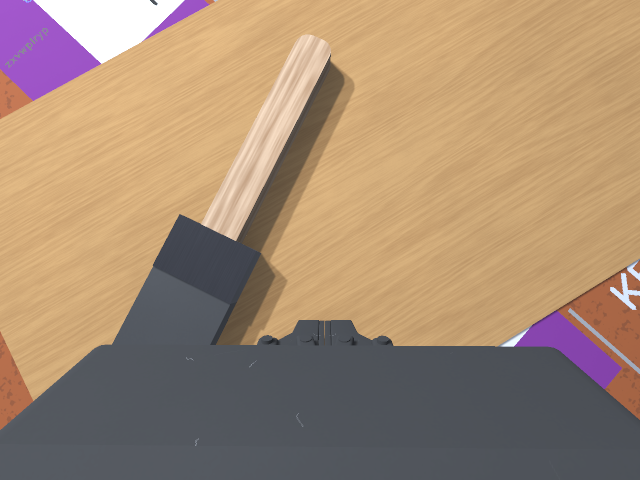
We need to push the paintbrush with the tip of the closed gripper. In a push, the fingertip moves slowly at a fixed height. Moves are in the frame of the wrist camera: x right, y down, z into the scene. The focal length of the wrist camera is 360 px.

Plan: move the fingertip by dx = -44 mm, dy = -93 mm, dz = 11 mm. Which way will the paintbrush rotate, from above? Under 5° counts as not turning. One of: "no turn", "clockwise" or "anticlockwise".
anticlockwise

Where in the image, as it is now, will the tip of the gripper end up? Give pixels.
(232, 136)

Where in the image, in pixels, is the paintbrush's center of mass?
(224, 230)

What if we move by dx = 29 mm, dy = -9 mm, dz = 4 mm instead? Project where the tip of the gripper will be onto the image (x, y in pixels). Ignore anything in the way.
(387, 312)

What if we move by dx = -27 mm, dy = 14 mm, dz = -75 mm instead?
(218, 470)
